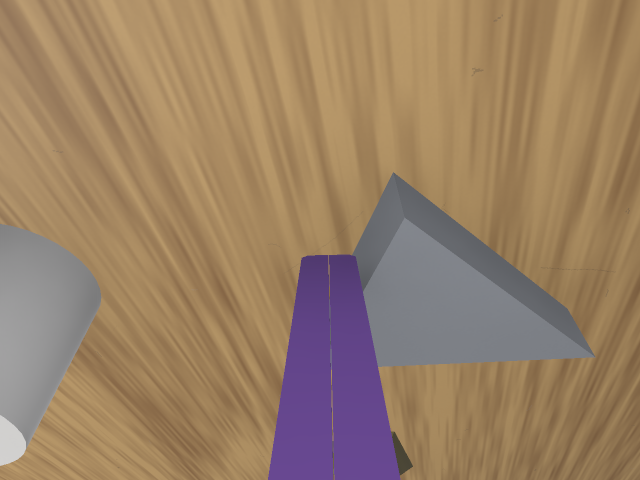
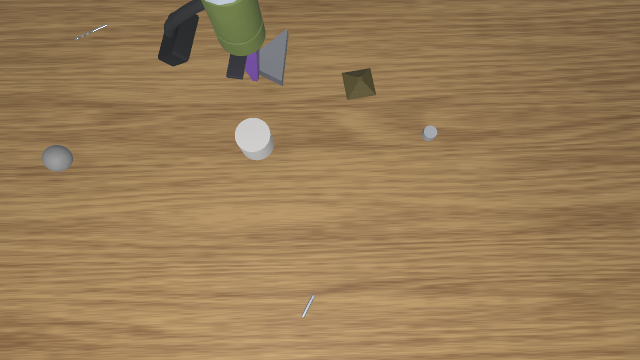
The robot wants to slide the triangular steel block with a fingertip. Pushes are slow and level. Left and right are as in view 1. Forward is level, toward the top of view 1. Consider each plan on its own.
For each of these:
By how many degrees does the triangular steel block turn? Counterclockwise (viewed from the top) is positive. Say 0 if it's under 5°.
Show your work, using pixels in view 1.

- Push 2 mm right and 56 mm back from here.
Center of mass: (434, 299)
Path: (328, 263) to (331, 374)
Looking along the push, its line passes 32 mm right of the center of mass.
Pushing on the right turns it counterclockwise.
Answer: 15

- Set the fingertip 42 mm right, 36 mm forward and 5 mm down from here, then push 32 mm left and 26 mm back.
Center of mass: (434, 299)
Path: (512, 136) to (363, 226)
Looking along the push, its line passes 36 mm right of the center of mass.
Pushing on the right turns it counterclockwise.
Answer: 26
